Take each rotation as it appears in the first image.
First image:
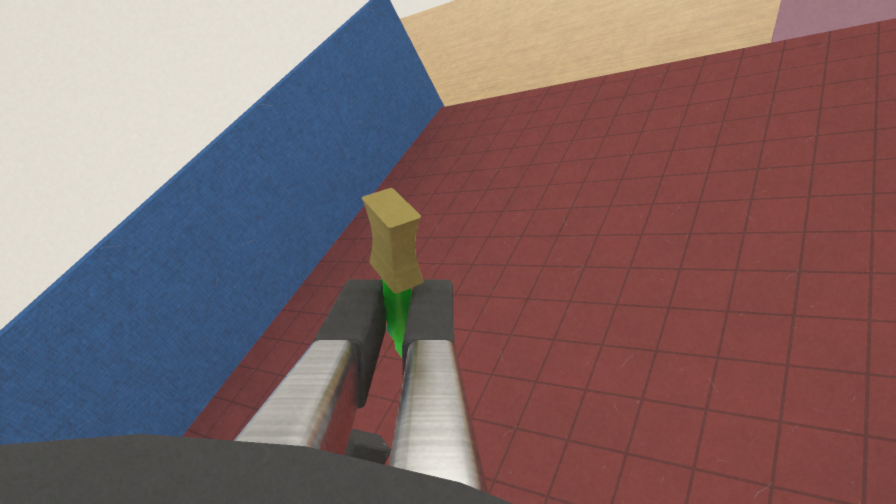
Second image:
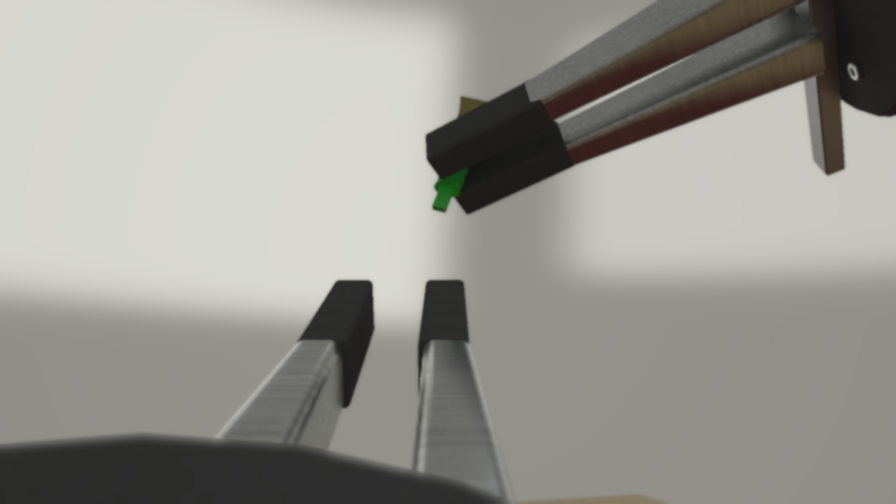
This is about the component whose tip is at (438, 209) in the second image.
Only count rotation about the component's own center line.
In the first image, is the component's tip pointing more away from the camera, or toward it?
away
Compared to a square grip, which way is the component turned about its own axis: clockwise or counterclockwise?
counterclockwise
